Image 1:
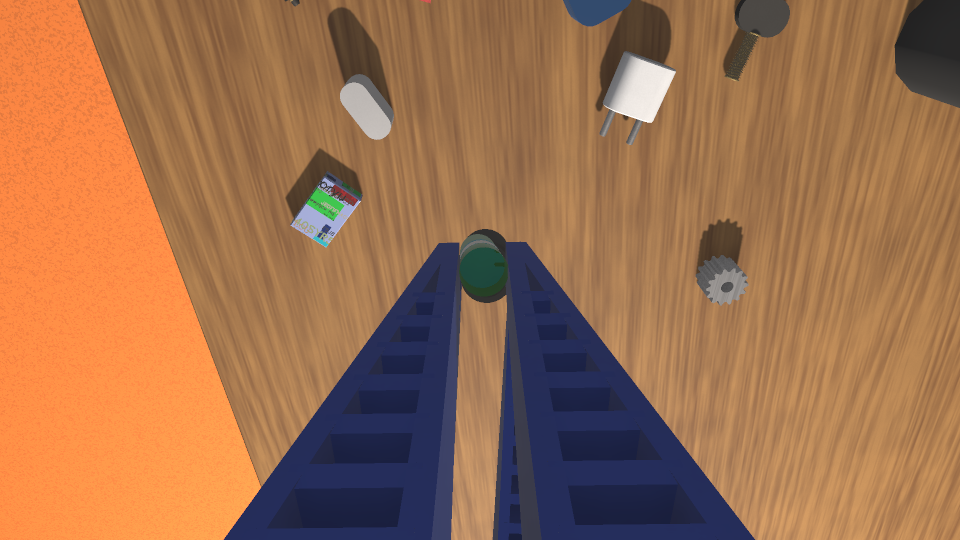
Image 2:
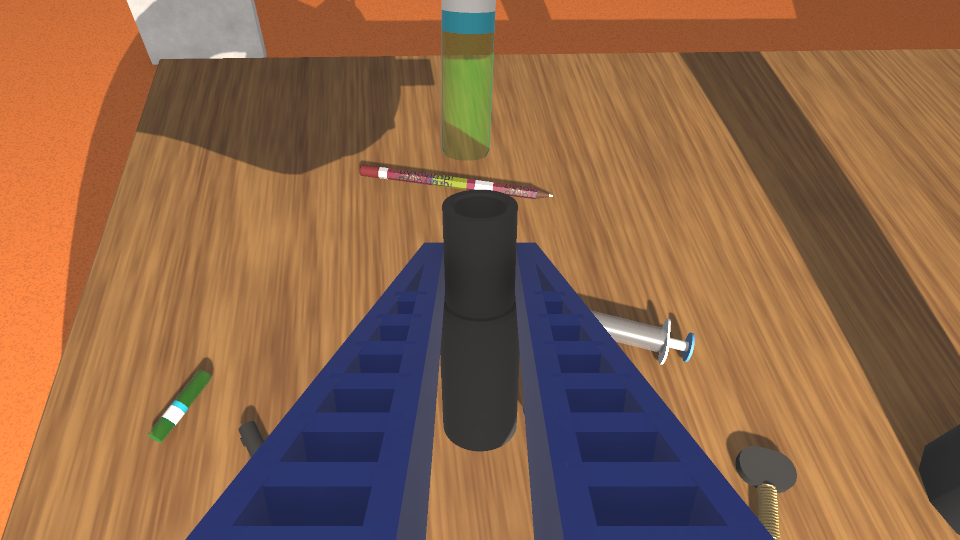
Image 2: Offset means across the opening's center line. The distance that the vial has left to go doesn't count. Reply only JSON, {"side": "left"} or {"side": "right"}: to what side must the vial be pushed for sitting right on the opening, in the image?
{"side": "right"}
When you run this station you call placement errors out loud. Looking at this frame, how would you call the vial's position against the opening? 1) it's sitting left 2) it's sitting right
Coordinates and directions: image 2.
1
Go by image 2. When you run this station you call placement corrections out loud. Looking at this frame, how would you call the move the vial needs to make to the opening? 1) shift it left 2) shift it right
2
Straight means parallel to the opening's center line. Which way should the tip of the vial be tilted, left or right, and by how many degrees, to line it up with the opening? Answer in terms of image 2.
Right, 2 degrees
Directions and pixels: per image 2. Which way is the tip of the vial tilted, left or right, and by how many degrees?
Left, 2 degrees
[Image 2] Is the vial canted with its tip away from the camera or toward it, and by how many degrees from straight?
Tip toward the camera, 2°
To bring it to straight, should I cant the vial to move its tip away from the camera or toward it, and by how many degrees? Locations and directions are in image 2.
Tip away from the camera, 2°
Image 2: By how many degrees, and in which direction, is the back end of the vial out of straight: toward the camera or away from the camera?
2°, away from the camera
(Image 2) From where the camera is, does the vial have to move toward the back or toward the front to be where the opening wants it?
front
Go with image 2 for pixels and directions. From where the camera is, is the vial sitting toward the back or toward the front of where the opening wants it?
back
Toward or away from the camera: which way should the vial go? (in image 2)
Toward the camera
